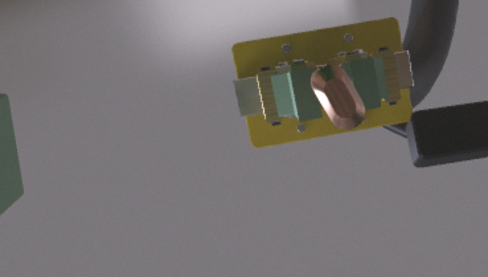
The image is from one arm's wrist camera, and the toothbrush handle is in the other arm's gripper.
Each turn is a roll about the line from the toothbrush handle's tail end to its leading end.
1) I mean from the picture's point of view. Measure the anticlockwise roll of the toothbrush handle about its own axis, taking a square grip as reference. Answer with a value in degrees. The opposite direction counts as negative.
19
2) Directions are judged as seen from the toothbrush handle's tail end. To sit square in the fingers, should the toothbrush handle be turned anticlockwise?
yes
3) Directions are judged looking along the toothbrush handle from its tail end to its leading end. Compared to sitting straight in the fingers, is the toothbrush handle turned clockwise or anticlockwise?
clockwise
